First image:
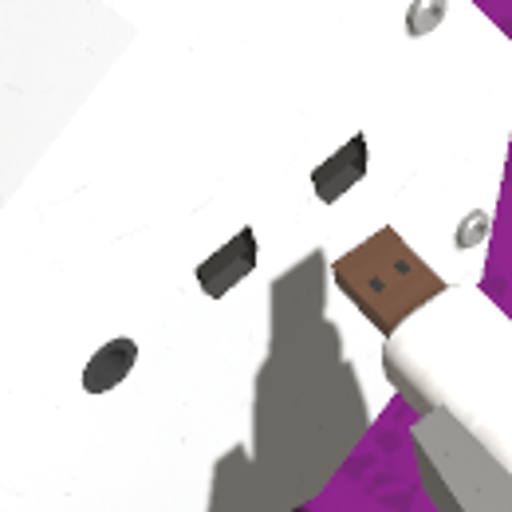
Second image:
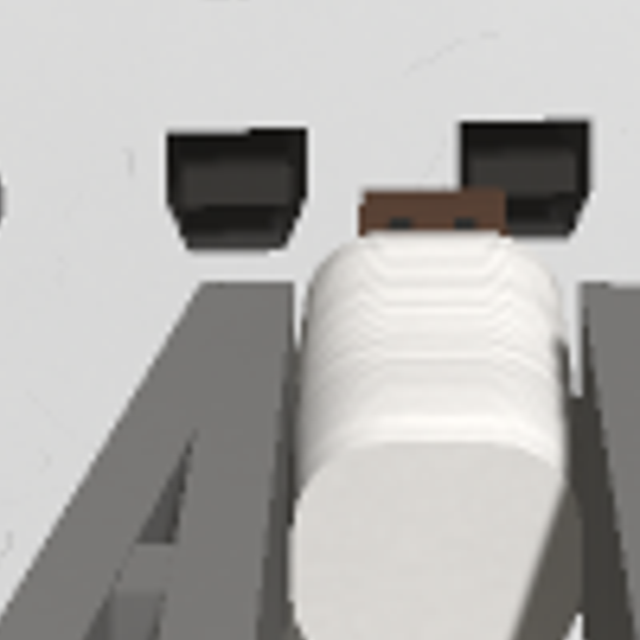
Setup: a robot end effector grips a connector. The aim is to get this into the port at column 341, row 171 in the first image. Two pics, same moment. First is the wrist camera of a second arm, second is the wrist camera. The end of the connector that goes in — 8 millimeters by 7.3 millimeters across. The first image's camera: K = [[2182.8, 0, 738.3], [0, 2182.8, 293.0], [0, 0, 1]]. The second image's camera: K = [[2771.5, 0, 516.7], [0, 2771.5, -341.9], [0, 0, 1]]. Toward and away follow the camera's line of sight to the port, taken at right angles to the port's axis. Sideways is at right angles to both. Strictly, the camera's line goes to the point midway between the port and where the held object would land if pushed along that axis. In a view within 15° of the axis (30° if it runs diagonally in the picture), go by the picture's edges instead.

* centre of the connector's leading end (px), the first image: (362, 260)
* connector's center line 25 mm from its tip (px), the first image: (502, 407)
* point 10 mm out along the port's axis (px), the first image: (401, 216)
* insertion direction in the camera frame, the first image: [-0.75, -0.53, 0.38]
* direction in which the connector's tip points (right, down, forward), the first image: [-0.67, -0.64, 0.37]
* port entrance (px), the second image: (524, 181)
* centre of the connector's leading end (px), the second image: (431, 247)
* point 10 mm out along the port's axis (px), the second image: (552, 232)
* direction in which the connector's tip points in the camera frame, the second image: [-0.04, -0.18, 0.98]
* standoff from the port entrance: 10.9 mm
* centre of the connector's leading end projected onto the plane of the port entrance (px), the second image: (408, 190)
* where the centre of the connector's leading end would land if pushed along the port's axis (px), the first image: (297, 210)
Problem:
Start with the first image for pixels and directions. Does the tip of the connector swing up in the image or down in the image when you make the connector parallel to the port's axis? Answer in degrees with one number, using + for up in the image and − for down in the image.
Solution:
-8
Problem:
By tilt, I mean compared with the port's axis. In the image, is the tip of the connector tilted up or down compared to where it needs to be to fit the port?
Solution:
up
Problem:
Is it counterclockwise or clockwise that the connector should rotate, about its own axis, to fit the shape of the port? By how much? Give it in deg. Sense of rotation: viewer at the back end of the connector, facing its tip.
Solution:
0 degrees
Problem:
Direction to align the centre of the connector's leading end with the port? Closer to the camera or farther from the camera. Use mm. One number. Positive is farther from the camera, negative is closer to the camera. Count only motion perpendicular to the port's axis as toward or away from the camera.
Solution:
2.3
